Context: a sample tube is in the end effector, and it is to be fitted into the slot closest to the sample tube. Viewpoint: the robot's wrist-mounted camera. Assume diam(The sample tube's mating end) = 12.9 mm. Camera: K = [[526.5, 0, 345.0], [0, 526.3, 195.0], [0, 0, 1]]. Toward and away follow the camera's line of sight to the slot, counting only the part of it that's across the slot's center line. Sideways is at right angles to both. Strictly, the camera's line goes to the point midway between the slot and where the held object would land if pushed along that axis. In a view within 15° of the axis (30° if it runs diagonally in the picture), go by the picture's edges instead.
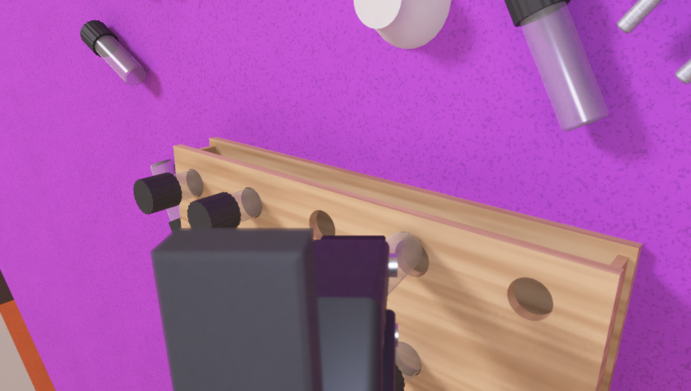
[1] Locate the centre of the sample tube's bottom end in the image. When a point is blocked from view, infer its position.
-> [406, 248]
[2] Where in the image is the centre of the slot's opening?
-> [411, 258]
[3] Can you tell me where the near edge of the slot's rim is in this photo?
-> [425, 250]
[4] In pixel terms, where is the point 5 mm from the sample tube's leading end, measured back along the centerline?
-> [400, 254]
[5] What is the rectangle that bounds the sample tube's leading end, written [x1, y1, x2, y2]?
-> [390, 232, 422, 264]
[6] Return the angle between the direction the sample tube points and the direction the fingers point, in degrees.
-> 23°
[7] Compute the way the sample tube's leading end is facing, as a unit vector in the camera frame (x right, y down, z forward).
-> [0.48, -0.28, 0.83]
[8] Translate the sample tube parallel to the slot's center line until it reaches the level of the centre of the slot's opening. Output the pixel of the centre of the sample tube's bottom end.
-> [408, 247]
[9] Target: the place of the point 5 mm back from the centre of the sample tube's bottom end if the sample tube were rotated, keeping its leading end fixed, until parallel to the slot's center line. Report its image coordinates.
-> [397, 253]
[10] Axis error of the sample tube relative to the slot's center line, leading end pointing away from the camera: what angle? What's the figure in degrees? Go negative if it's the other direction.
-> 8
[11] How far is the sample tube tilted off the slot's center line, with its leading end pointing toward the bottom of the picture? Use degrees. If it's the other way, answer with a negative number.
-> -7
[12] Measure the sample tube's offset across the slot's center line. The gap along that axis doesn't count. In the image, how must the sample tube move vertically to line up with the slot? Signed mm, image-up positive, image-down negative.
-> -3.8 mm
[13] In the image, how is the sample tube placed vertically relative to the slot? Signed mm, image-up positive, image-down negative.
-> +3.8 mm
